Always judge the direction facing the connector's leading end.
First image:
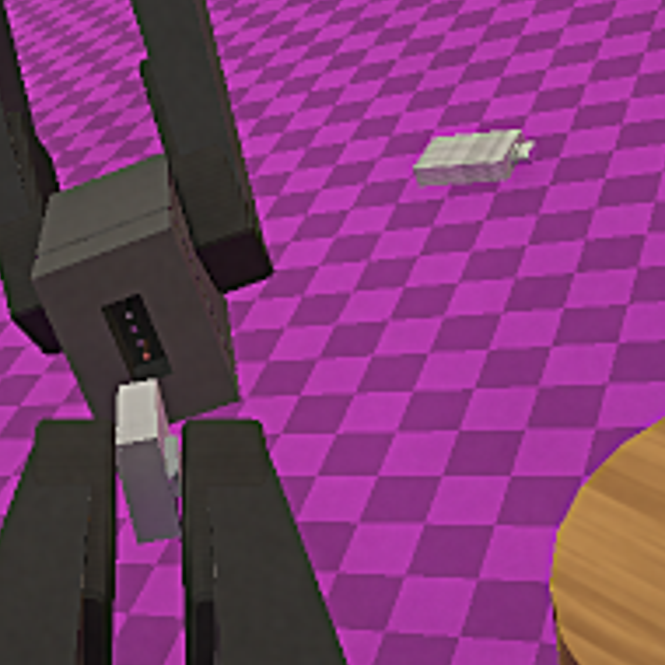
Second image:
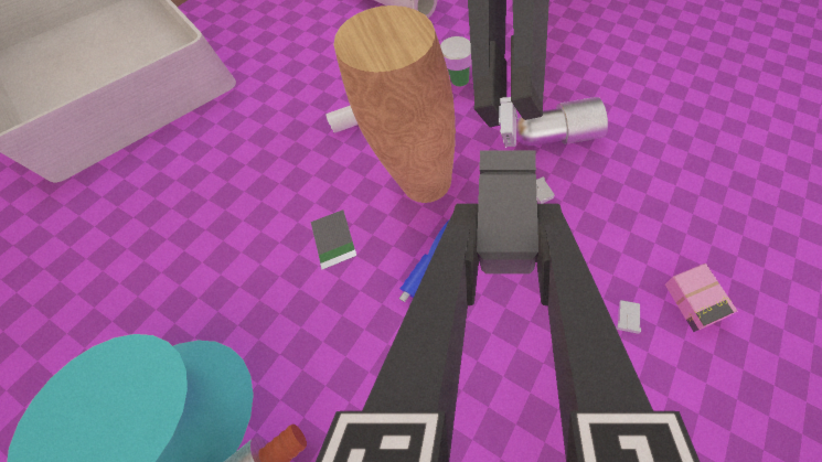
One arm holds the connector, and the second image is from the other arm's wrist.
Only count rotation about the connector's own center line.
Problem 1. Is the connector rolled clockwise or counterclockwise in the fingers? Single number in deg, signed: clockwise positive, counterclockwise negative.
+12.8
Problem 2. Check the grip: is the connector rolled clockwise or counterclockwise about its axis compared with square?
Clockwise
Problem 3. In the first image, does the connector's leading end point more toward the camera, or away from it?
Away
